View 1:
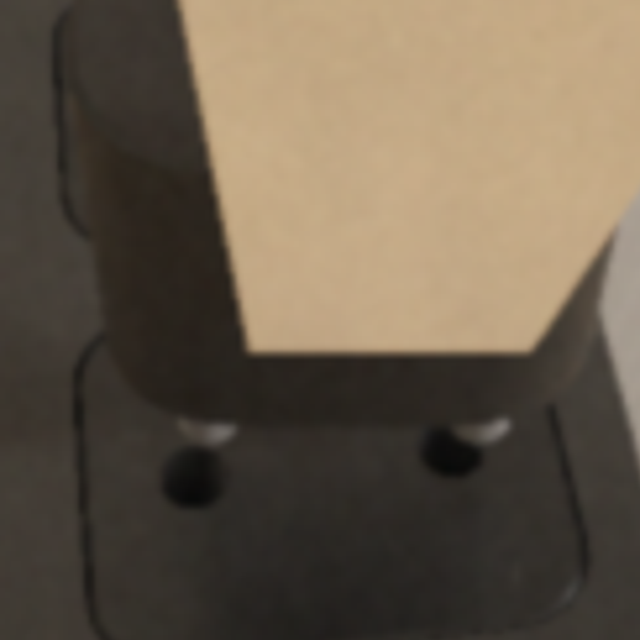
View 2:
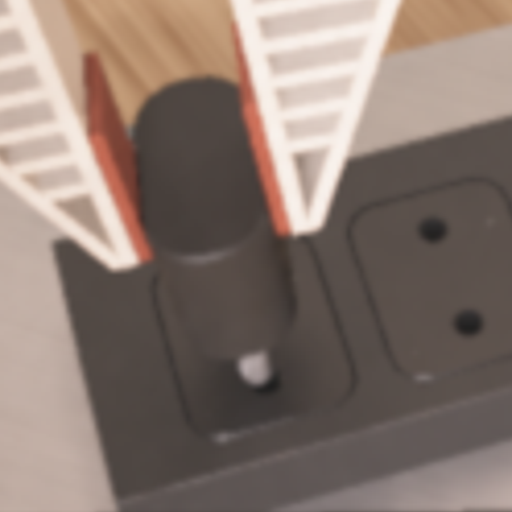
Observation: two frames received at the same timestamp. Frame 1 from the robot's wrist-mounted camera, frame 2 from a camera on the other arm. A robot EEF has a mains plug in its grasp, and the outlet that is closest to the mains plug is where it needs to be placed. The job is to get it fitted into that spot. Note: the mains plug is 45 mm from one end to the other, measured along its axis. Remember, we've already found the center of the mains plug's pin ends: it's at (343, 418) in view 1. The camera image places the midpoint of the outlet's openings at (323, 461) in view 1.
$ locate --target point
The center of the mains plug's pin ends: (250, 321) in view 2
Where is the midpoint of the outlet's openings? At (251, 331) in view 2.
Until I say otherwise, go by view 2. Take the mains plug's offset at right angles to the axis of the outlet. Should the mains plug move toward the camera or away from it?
away
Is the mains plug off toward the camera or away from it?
toward
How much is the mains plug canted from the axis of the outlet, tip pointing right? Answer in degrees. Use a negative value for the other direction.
3
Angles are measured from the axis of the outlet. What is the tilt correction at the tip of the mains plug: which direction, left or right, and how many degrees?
Left, 3°
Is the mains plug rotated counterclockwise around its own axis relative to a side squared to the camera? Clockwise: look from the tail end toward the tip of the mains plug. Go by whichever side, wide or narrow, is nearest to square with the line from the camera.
No
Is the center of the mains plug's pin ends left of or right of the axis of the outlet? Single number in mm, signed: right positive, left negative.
0
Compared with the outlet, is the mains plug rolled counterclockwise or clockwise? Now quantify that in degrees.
8° clockwise
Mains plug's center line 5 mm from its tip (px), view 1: (344, 384)
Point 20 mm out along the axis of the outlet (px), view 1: (330, 308)
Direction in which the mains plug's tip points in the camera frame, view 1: [-0.02, 0.65, 0.76]
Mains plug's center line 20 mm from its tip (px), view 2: (229, 256)
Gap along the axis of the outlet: 6 mm
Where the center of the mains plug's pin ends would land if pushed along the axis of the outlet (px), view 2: (254, 338)
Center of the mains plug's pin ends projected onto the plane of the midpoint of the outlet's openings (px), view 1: (340, 458)
